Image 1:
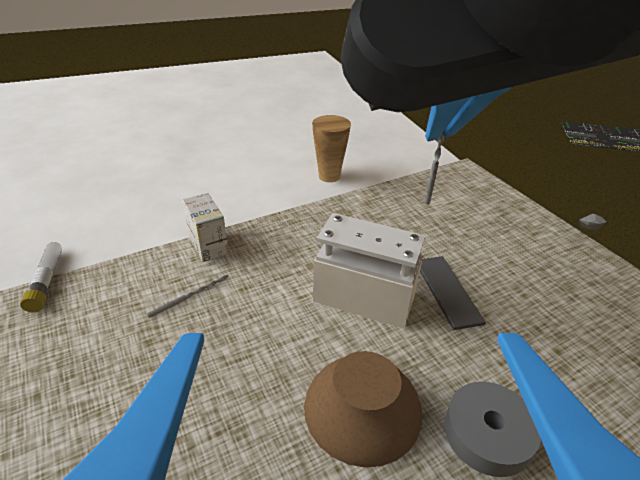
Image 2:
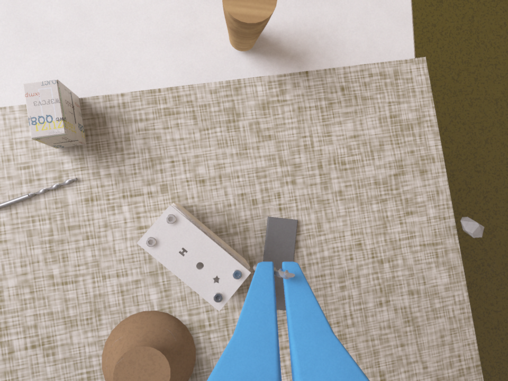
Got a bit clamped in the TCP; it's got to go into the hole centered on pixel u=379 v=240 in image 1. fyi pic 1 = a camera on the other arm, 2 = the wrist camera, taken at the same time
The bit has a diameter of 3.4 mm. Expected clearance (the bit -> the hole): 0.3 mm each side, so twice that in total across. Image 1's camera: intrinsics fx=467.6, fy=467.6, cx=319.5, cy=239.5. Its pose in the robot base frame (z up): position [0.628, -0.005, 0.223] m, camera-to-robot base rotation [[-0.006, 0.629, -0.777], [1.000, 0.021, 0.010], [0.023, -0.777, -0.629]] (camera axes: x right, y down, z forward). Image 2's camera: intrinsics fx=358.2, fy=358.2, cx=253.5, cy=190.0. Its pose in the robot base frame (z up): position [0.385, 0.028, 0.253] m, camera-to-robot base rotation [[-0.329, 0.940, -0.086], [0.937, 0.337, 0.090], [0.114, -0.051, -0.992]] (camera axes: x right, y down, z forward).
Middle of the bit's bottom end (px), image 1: [427, 203]
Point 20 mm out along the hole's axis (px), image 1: [382, 212]
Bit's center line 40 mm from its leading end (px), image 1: [441, 136]
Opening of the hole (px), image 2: [200, 265]
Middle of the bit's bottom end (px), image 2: [256, 267]
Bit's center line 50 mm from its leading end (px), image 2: [284, 273]
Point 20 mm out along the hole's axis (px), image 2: [198, 272]
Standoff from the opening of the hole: 18.9 mm
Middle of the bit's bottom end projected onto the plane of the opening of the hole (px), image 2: [252, 262]
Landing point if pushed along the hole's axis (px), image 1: [421, 229]
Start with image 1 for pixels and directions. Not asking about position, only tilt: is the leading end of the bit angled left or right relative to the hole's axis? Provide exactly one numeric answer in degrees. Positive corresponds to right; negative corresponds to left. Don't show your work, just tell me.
-1.0
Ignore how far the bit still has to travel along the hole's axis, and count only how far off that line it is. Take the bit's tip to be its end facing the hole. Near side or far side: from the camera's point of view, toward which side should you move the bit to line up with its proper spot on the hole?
Near side
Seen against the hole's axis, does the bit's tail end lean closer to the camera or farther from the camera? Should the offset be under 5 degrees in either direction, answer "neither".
Farther
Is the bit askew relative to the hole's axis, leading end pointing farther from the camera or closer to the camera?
Closer
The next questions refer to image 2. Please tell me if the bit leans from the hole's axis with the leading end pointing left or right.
Left
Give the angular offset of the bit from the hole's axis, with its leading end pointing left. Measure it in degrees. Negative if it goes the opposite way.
+5.2
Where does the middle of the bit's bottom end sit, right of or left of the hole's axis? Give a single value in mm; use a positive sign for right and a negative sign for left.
+28.9
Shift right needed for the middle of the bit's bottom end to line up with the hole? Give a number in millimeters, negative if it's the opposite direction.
-28.9
